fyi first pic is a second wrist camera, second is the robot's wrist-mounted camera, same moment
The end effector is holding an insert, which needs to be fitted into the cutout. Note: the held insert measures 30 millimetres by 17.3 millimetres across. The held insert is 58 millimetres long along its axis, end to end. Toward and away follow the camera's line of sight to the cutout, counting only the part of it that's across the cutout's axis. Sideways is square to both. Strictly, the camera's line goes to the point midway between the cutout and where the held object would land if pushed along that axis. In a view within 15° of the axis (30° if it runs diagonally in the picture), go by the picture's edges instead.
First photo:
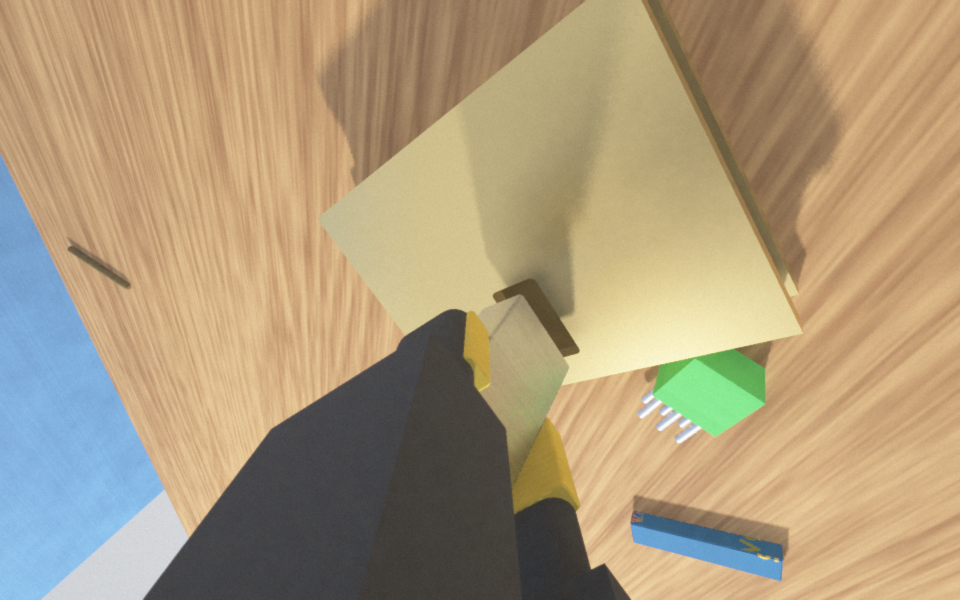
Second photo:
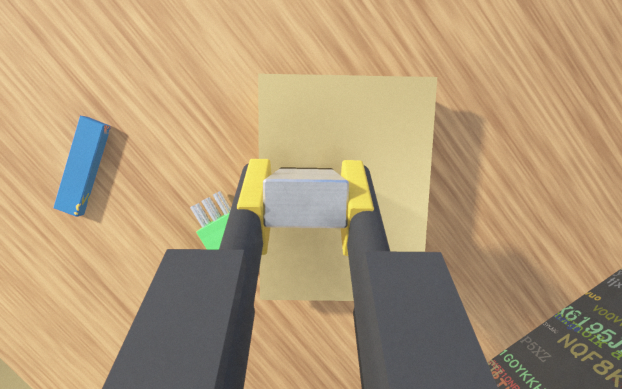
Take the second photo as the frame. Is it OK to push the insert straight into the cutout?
Yes. It's lined up and straight, so slide it straight in.
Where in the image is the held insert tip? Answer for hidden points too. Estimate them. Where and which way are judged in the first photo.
(526, 337)
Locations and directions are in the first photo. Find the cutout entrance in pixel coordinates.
(535, 323)
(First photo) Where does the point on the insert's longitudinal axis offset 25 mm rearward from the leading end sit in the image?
(494, 388)
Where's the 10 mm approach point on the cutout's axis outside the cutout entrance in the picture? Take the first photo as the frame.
(524, 340)
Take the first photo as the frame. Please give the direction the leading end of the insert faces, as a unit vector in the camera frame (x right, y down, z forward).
[0.44, -0.52, 0.73]
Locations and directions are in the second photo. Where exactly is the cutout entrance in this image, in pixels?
(306, 184)
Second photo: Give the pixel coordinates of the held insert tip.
(306, 185)
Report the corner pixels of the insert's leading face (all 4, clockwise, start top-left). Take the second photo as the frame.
(279, 170), (332, 171), (332, 199), (279, 199)
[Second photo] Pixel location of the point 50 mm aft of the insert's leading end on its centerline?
(305, 200)
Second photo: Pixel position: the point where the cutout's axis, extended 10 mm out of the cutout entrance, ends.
(306, 186)
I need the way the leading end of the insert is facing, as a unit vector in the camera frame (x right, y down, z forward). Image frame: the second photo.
[-0.01, -0.14, 0.99]
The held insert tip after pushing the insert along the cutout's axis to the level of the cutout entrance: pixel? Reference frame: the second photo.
(306, 183)
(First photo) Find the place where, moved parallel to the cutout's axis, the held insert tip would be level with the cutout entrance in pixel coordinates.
(535, 323)
